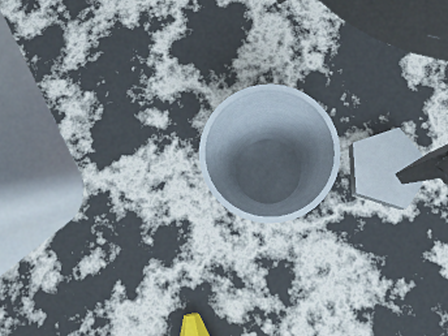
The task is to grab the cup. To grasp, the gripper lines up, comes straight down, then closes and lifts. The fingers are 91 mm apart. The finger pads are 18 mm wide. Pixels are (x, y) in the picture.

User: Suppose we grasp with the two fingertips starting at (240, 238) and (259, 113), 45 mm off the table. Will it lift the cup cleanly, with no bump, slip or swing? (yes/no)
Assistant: no
